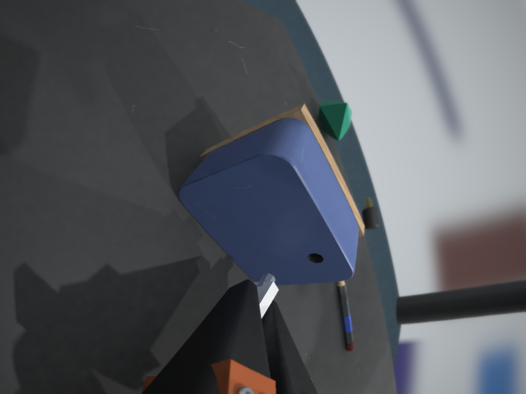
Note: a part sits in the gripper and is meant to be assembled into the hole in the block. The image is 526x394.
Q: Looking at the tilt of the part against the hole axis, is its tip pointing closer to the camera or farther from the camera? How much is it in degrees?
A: Farther, 11°
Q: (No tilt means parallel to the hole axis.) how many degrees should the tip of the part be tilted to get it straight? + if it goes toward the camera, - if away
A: +11°
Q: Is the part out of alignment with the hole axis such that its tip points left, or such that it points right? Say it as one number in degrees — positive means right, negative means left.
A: 8
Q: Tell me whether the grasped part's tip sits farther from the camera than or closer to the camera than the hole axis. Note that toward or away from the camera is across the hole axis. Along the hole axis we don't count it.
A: Farther
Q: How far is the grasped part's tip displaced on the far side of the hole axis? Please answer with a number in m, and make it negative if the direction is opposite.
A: 0.0141
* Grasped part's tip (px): (269, 277)
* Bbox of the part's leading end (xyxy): [263, 272, 275, 282]
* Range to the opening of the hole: 11.1 cm
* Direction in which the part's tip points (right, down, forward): [0.42, -0.46, 0.78]
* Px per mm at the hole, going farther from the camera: 1.4
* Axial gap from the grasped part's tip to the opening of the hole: 0.0077 m
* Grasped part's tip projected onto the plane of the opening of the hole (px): (274, 264)
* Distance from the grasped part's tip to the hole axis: 0.0219 m
